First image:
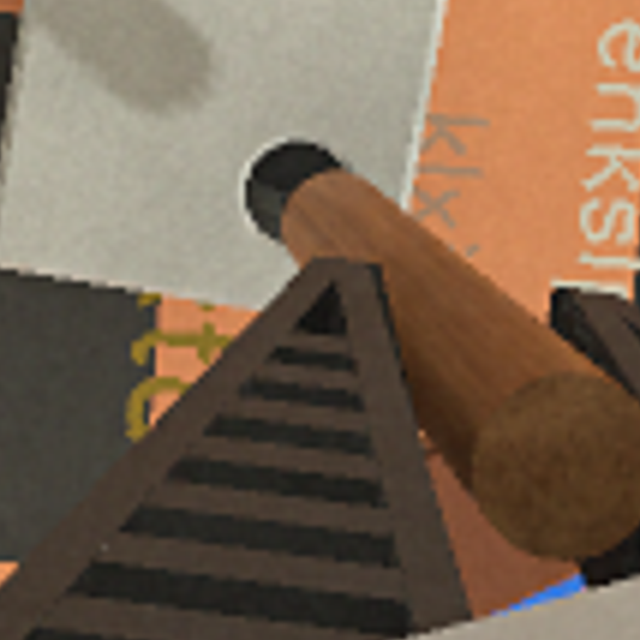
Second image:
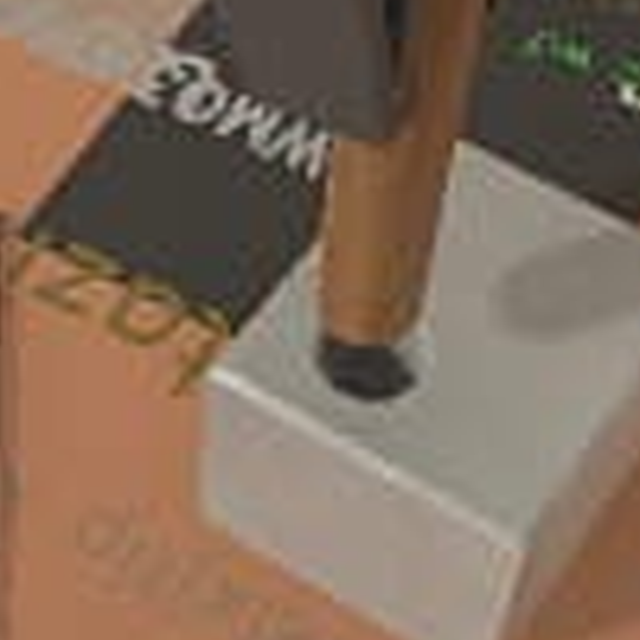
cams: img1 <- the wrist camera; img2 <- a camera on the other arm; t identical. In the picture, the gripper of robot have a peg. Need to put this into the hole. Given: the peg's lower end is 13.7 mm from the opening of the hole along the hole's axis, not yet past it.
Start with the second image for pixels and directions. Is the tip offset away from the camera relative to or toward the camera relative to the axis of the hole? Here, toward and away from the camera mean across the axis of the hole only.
Toward

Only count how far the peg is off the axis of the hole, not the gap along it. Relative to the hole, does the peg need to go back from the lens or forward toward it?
Back from the lens, 3.0 mm.

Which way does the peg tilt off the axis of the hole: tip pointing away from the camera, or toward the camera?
Away

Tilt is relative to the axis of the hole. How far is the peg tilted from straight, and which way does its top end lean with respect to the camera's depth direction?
6 degrees, top end toward the camera
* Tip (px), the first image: (335, 224)
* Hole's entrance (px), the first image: (298, 195)
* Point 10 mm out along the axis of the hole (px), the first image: (302, 213)
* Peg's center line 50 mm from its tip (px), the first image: (451, 346)
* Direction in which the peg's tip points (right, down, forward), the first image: [-0.07, -0.07, 0.99]
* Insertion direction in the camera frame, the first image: [0.03, -0.10, 0.99]
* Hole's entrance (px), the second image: (372, 352)
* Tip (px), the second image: (369, 300)
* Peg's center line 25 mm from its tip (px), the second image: (389, 167)
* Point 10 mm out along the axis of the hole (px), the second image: (381, 300)
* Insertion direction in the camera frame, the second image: [0.01, 0.53, 0.85]
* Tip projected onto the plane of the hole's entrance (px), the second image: (358, 372)
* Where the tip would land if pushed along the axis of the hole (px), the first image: (327, 198)
